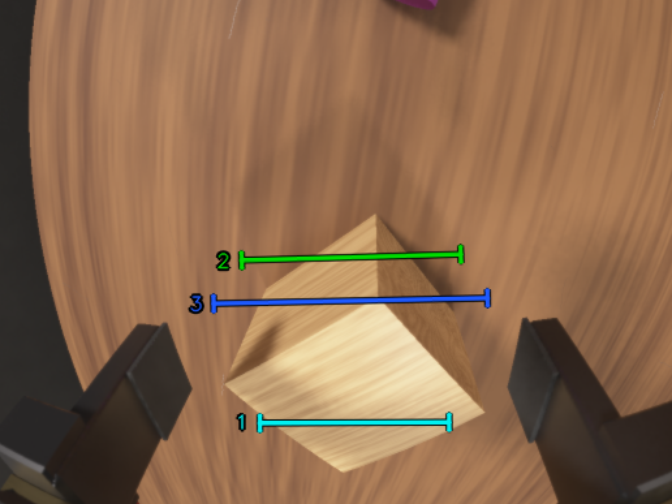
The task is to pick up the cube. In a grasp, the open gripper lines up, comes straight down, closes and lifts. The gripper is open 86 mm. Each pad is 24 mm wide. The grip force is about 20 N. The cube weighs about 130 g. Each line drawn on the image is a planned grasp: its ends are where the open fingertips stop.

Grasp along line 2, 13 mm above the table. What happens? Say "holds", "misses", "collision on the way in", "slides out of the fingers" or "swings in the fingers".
slides out of the fingers
